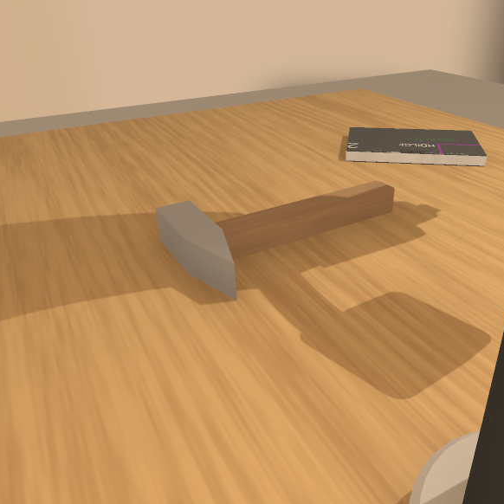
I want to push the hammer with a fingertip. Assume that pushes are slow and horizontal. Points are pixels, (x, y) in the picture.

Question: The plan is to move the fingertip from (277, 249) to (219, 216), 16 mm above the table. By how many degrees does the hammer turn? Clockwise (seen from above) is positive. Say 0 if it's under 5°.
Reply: -42
